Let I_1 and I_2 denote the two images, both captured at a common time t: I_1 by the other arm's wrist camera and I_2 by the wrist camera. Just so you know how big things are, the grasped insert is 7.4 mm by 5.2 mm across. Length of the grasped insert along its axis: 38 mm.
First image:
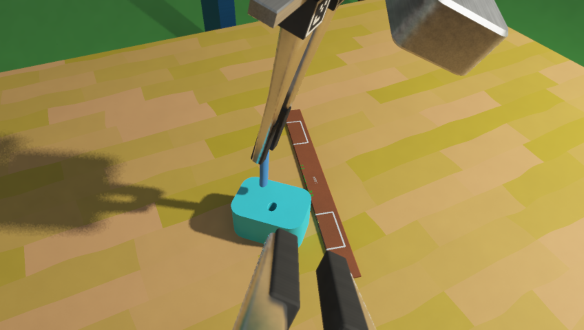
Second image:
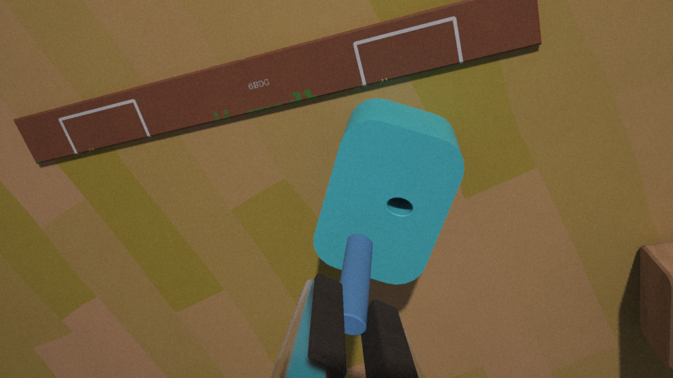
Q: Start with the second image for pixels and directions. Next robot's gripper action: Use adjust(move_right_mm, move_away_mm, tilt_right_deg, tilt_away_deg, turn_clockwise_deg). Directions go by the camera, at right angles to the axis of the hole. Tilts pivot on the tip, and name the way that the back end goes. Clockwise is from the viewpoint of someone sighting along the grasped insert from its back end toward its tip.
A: adjust(10.4, -7.0, -1, 3, -4)

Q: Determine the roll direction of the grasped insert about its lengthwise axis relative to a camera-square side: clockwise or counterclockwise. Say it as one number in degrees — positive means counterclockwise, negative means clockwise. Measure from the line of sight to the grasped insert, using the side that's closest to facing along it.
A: -14
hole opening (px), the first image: [272, 206]
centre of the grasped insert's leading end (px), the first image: [263, 183]
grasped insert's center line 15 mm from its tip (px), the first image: [264, 168]
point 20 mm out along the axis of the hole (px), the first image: [271, 186]
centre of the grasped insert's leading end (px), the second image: [360, 242]
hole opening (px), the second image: [399, 206]
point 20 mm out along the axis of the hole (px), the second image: [399, 241]
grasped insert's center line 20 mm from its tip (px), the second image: [355, 280]
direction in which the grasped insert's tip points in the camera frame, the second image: [0.11, -0.36, 0.93]
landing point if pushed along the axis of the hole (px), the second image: [362, 224]
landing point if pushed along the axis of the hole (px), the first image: [264, 193]
